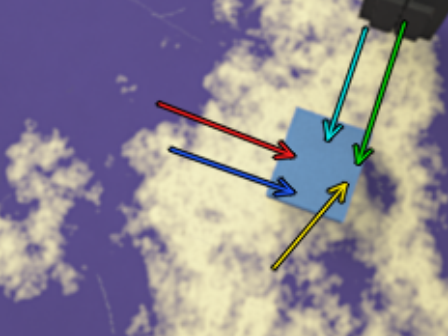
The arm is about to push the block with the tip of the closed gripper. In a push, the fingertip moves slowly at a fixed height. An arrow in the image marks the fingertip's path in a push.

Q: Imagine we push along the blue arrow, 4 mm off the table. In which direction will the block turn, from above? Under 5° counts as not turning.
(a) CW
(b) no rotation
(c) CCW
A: c
